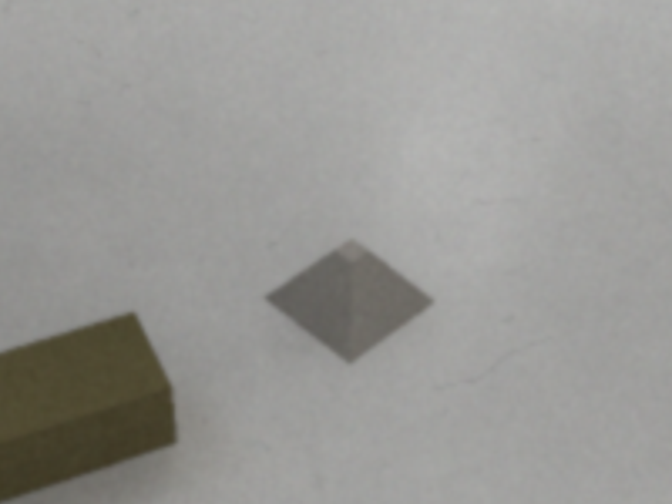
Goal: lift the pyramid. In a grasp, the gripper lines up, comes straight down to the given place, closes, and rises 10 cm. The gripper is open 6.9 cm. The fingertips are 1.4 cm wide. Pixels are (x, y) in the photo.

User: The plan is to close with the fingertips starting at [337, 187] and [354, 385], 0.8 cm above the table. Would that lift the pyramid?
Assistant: No.
